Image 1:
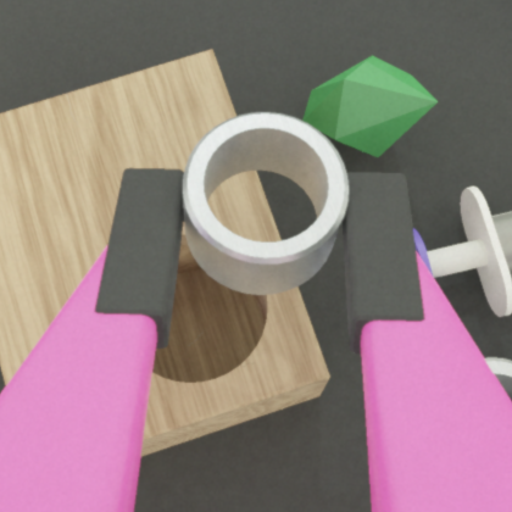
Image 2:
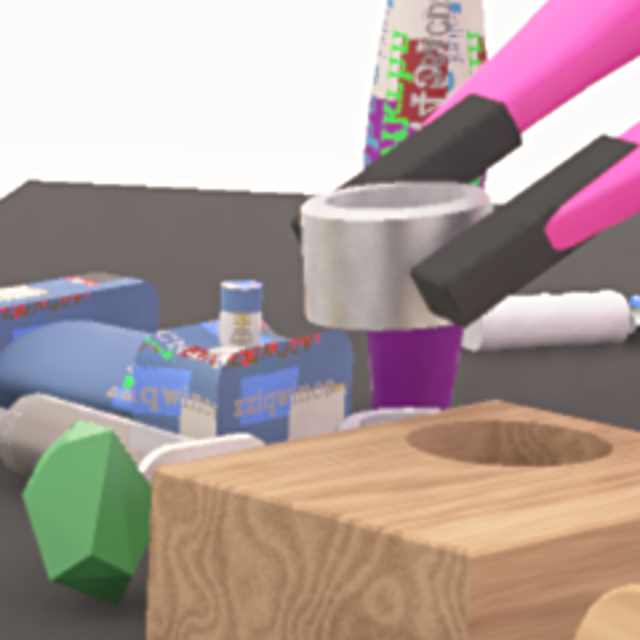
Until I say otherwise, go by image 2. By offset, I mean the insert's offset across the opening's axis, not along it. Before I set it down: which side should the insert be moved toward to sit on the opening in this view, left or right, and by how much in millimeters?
Right, 16.0 millimeters
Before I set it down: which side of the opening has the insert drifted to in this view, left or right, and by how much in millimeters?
Left, 16.0 millimeters
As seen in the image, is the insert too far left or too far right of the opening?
Too far left
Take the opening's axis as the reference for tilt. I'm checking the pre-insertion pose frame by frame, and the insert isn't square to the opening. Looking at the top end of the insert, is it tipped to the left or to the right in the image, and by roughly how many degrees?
To the left, about 5°
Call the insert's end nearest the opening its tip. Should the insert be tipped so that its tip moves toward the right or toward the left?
Its tip should move toward the left.
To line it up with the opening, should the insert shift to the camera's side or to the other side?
the camera's side
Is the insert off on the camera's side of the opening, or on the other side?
the other side
